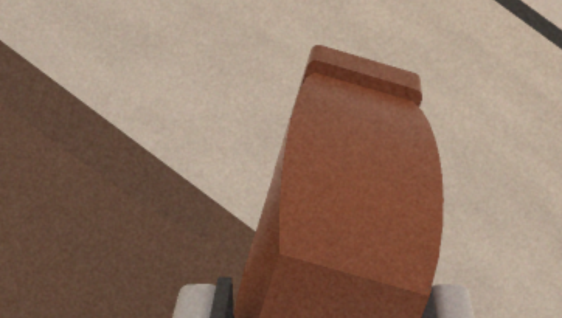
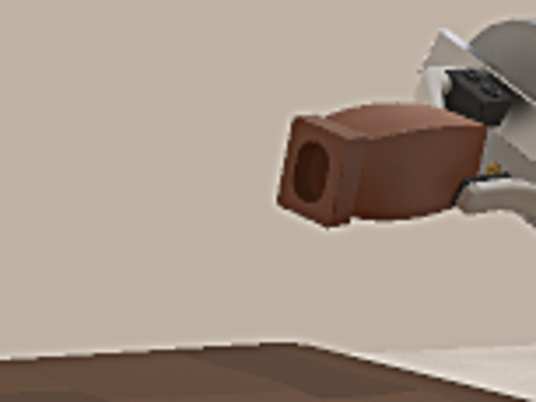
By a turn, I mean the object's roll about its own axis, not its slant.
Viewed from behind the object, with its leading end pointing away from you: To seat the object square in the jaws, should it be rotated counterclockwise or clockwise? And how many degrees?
Counterclockwise, 17 degrees
